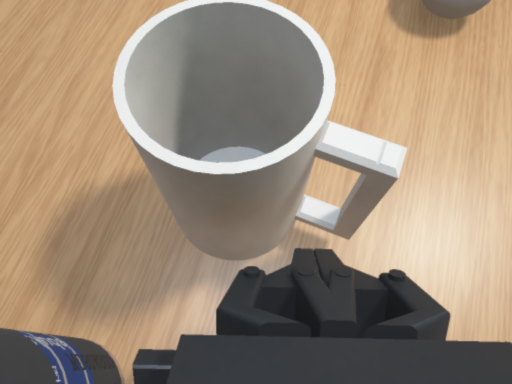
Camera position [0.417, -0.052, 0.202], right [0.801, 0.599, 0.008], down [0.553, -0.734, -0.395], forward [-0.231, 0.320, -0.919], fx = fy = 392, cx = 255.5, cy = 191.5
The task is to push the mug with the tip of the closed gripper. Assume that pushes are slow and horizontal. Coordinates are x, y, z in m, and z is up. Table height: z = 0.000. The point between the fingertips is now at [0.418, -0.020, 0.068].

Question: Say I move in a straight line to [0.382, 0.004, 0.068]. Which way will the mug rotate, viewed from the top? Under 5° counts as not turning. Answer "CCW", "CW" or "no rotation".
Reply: no rotation

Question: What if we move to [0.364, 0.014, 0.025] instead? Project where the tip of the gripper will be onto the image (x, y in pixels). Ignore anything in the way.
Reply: [247, 178]

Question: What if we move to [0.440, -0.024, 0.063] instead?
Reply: [357, 332]
